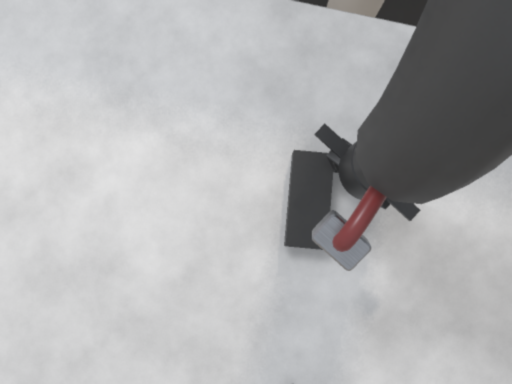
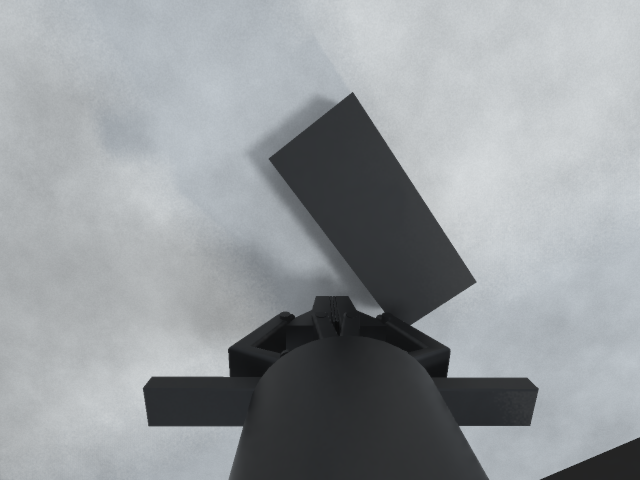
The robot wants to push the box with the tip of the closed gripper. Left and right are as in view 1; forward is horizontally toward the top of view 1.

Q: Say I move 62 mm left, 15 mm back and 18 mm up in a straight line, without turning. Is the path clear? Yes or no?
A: No
